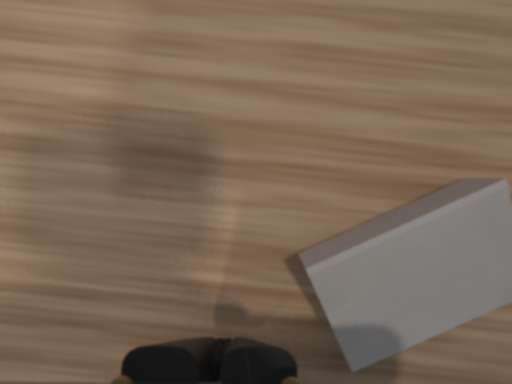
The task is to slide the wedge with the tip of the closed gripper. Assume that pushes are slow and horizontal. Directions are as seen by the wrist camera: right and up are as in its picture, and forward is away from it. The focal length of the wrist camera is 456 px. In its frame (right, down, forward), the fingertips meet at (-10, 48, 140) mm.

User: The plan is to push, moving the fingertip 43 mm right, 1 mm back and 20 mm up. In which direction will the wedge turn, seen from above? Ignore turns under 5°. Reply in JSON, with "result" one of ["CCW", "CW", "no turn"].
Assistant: {"result": "no turn"}
